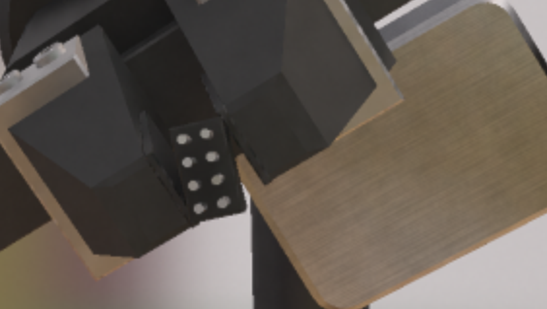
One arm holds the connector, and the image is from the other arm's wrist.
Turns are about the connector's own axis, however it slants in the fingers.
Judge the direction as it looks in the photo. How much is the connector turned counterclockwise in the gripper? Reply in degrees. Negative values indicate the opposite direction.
-18

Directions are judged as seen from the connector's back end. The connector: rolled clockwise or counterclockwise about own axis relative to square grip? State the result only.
counterclockwise

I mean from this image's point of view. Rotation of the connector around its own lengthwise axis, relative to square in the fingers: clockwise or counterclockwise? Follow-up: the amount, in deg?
clockwise, 18°
